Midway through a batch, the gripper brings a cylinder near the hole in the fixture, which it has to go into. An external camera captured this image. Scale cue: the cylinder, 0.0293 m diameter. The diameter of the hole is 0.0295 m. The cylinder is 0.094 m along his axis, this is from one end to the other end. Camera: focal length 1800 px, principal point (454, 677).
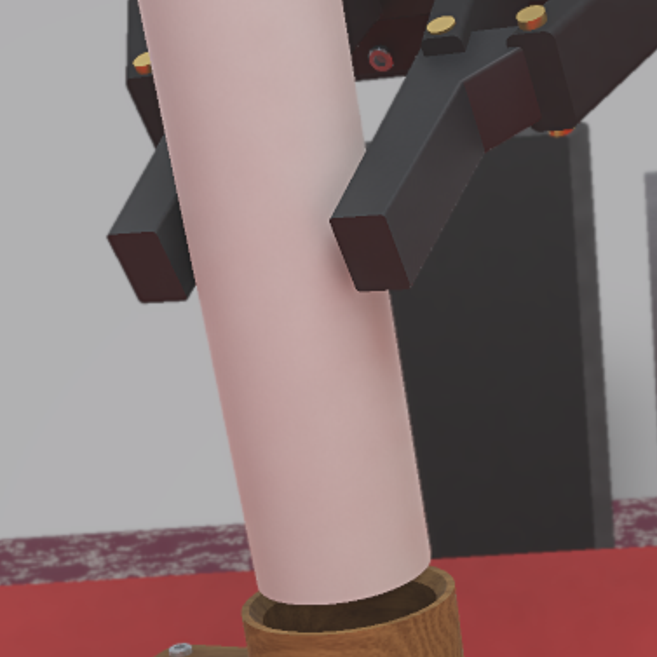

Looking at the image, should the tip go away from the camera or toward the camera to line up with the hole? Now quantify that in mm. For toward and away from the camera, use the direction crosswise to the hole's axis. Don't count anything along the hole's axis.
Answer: toward, 0.1 mm
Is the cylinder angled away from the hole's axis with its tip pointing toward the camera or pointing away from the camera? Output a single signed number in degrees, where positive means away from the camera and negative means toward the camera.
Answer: 2.9
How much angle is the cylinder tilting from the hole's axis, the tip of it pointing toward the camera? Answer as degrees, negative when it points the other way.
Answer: -2.9
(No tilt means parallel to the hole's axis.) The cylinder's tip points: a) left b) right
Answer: b
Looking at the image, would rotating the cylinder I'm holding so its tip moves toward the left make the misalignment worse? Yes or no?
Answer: No
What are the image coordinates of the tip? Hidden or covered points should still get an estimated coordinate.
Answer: (344, 569)
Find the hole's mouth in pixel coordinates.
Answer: (347, 596)
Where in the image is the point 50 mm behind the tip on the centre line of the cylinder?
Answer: (290, 272)
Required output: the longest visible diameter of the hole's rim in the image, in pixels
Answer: 175 px
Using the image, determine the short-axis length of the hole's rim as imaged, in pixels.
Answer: 55 px
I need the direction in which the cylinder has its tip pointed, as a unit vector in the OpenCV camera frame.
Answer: [0.14, 0.90, 0.41]
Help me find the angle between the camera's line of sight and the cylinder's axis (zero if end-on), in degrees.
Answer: 69.5°
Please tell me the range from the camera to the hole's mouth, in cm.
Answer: 30.3 cm
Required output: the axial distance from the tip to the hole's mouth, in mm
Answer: 4.7 mm
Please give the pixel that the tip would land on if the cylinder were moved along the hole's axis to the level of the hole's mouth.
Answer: (348, 596)
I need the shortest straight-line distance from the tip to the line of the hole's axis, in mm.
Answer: 0.1 mm
